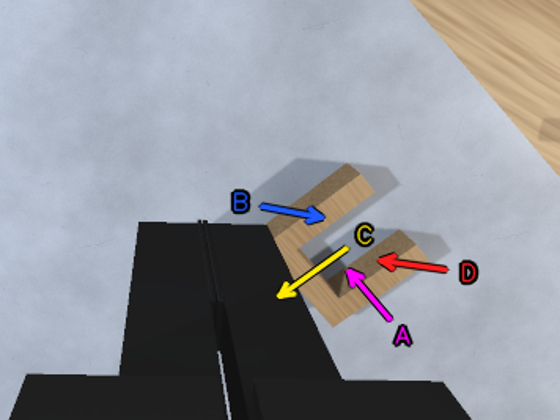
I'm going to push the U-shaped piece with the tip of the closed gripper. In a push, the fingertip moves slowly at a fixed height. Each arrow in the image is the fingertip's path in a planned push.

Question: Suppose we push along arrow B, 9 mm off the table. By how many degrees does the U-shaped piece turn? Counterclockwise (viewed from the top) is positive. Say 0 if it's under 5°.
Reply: -23
